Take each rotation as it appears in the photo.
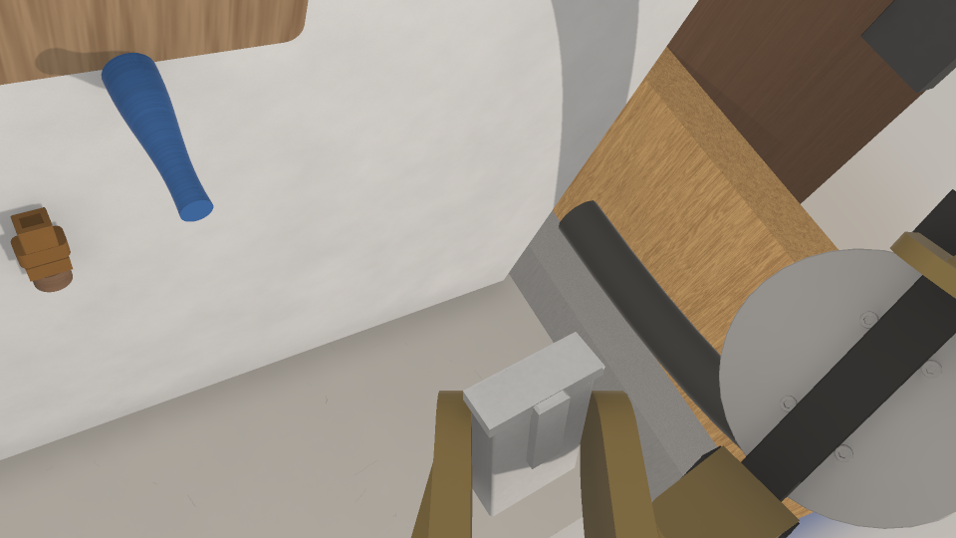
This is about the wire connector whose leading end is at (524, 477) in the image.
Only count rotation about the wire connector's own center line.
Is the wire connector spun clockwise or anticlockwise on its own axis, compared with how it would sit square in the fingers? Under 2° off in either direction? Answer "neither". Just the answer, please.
Anticlockwise
